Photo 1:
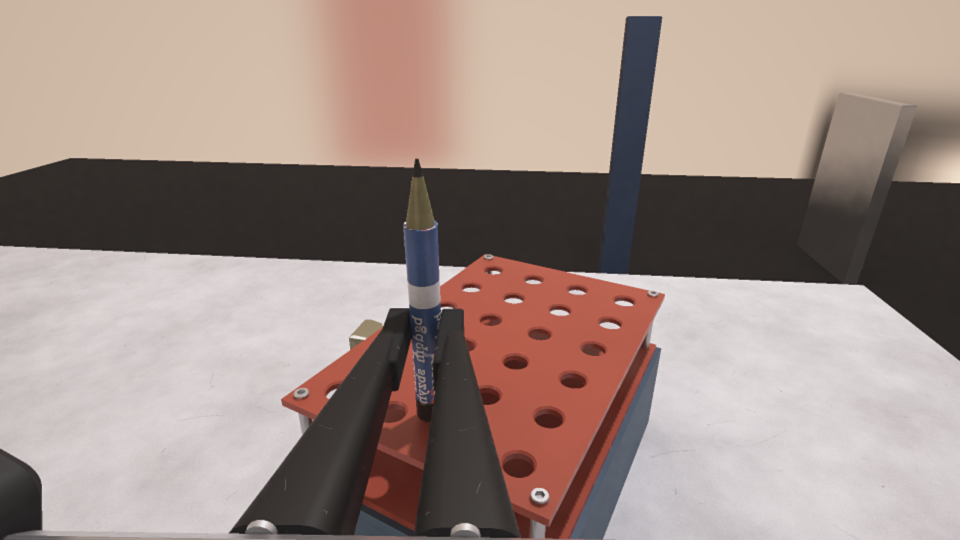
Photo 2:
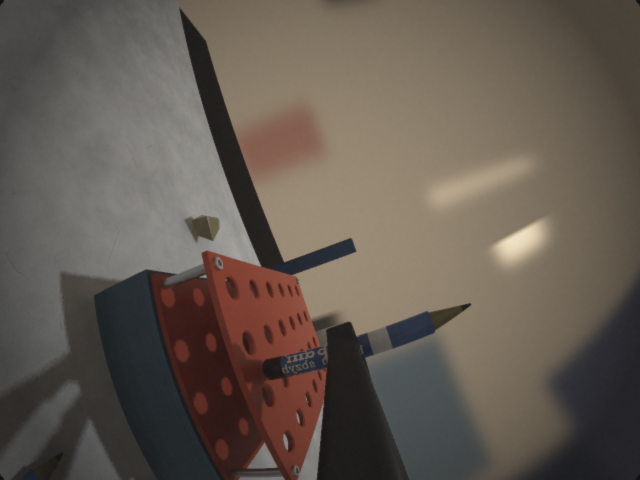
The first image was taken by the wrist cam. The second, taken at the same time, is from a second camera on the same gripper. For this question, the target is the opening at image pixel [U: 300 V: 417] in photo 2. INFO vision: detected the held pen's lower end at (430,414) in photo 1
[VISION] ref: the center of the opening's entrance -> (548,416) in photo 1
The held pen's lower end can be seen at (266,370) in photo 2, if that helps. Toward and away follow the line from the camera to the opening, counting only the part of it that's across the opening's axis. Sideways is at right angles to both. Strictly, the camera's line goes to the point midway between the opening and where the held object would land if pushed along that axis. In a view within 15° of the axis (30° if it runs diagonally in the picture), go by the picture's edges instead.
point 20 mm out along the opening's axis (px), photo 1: (552,372)
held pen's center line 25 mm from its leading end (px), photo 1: (427,359)
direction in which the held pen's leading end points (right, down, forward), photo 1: [0.00, 0.89, 0.46]
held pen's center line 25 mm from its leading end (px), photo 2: (317,359)
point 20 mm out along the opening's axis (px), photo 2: (334,410)
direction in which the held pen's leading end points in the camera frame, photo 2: [-0.94, 0.33, 0.11]
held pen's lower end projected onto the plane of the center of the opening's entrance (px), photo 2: (263,370)
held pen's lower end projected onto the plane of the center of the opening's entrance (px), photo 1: (431,417)
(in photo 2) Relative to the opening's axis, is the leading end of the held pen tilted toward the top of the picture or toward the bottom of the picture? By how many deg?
2 degrees up
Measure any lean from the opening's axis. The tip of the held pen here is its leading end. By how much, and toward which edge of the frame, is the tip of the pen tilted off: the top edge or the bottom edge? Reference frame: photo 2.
2° toward the top edge
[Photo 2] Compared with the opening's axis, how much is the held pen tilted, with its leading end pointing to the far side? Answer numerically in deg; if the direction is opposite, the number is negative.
+2
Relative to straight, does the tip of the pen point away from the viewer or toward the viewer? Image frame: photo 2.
away
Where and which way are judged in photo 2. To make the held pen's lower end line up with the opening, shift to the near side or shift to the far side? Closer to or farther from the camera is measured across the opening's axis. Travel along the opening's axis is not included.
far side
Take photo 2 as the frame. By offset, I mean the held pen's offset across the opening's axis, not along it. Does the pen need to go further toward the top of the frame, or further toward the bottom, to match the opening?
Further toward the bottom
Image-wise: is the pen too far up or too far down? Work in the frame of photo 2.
Too far up
